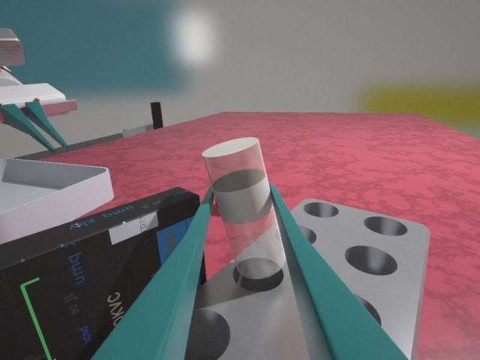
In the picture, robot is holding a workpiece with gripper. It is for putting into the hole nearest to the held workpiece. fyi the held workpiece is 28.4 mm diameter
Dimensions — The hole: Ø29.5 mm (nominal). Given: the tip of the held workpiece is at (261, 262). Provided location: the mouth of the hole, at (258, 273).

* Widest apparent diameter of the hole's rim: 51 px
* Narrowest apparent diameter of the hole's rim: 34 px
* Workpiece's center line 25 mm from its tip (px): (251, 225)
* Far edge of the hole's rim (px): (258, 257)
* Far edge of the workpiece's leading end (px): (261, 249)
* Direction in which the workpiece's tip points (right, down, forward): [0.24, 0.91, 0.34]
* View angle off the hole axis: 51°
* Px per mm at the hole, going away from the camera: 1.2
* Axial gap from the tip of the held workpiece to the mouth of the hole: 7 mm
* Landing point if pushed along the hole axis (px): (261, 271)
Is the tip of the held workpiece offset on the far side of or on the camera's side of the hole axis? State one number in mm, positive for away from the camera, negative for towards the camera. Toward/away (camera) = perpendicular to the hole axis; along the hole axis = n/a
1
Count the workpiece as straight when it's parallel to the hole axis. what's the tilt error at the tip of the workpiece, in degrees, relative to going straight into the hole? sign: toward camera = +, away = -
-2°
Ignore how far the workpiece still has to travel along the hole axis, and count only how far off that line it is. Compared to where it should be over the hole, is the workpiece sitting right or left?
right
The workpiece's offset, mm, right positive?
2 mm
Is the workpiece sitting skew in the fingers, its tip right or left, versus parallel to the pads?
Right
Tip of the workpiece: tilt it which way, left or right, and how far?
13° to the left
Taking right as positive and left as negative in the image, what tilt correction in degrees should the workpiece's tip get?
-13°
